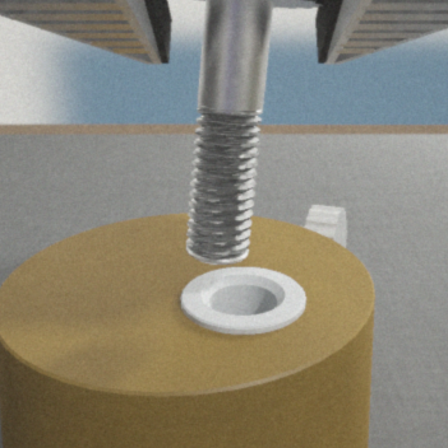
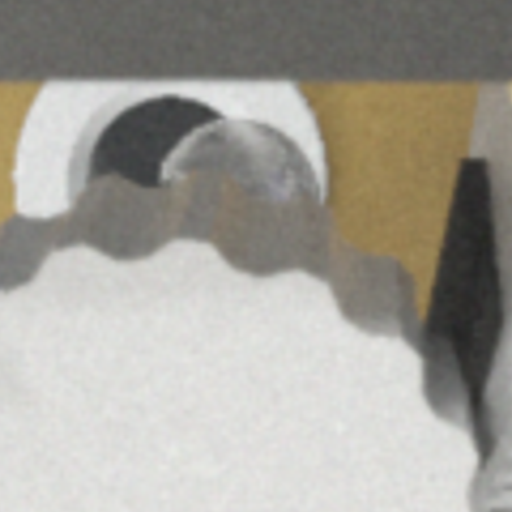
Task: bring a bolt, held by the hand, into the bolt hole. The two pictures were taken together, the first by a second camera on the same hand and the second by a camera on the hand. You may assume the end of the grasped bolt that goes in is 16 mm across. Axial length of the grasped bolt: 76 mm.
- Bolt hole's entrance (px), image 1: x=243, y=293
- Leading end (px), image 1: x=216, y=252
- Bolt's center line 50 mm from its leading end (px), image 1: x=235, y=49
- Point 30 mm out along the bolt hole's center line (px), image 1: x=243, y=180
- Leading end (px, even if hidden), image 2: x=239, y=199
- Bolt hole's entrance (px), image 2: x=171, y=188
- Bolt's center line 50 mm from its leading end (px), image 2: x=196, y=398
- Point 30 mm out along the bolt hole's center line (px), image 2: x=171, y=282
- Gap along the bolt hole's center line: 12.2 mm
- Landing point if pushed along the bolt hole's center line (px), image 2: x=235, y=166
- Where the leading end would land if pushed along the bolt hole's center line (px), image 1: x=217, y=297
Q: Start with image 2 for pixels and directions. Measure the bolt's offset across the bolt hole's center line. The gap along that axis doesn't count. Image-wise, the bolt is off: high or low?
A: High
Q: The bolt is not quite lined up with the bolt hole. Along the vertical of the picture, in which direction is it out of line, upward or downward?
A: Upward
